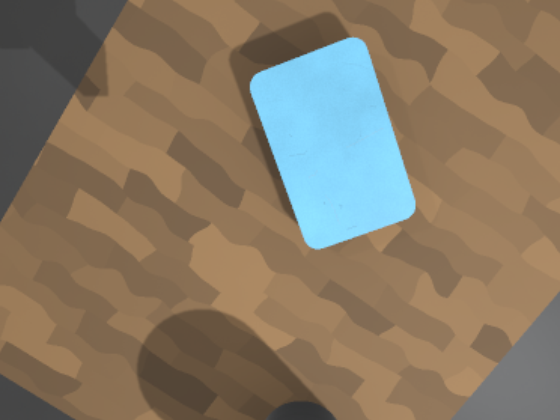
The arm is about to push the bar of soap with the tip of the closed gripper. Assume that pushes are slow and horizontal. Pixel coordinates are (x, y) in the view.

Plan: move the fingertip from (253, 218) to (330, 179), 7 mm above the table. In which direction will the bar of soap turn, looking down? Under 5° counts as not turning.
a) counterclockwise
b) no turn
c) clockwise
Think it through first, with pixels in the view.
In the view, it goes mostly right.
The center of mass is at (333, 147).
The push's line passes below the center of mass.
Pushing right, below the center of mass, turns it counterclockwise.
Answer: a
